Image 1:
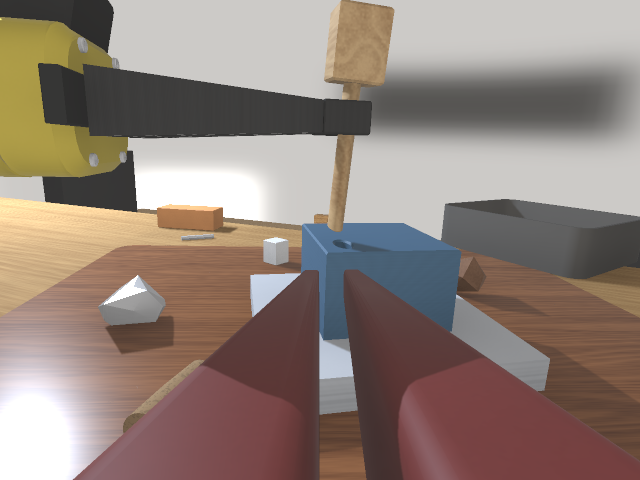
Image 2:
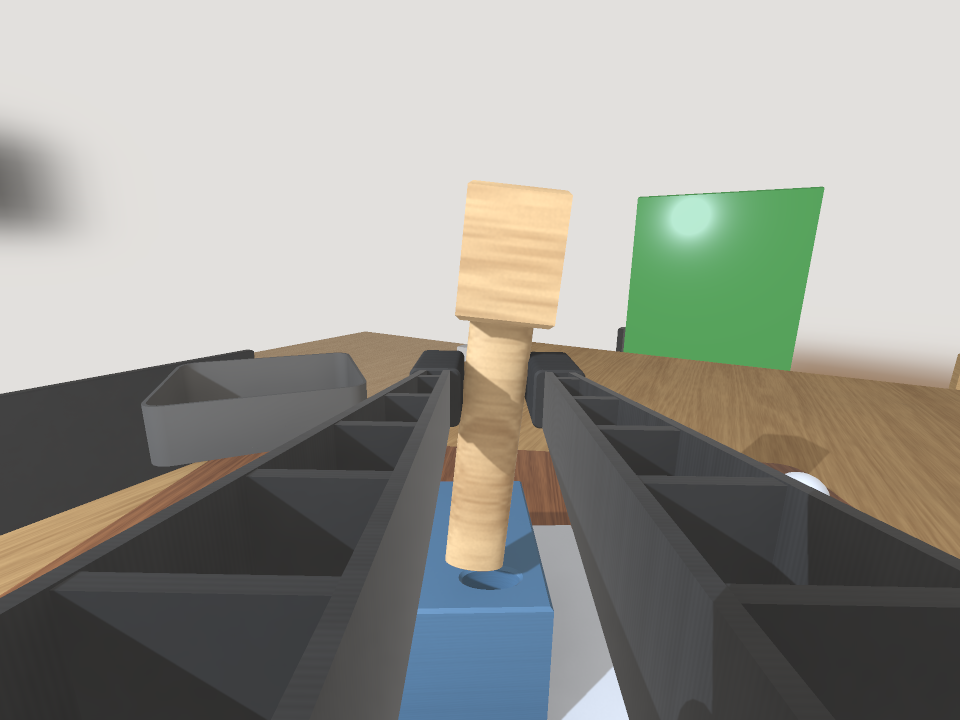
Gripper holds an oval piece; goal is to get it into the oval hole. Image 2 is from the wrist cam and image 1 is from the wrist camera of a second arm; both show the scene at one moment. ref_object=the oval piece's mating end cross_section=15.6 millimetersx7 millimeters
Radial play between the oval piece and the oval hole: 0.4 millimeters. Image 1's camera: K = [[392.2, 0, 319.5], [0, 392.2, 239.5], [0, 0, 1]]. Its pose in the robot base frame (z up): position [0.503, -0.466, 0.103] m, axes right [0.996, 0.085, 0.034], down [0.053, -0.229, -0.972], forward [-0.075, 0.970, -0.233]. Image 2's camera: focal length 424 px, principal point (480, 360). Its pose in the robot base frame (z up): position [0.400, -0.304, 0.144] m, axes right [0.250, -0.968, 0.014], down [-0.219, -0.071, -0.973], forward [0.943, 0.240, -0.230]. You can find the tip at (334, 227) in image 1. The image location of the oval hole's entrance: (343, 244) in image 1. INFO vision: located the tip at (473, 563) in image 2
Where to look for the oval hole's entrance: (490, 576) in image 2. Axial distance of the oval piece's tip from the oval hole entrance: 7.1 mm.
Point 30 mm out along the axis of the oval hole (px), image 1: (346, 181)
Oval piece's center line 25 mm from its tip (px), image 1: (341, 176)
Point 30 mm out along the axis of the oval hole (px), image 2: (493, 479)
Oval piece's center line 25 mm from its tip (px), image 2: (484, 476)
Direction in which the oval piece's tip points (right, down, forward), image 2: [-0.11, 0.98, 0.17]
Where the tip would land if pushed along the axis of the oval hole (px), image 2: (473, 585)
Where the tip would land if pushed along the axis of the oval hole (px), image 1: (334, 241)
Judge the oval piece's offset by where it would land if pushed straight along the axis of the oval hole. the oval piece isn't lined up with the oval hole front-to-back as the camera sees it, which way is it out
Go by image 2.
forward, toward the camera
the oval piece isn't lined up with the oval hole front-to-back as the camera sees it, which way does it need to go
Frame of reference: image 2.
back, away from the camera
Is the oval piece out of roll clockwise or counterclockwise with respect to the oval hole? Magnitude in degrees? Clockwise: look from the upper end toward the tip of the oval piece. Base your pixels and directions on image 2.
2.5° clockwise
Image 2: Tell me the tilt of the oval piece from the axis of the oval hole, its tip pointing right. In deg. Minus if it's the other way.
-5.3
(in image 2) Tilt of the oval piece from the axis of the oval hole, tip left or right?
Left
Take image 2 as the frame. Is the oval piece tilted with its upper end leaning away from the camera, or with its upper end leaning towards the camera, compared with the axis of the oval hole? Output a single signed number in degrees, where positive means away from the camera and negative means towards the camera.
3.3
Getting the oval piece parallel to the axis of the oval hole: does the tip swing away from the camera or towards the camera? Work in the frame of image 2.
Away
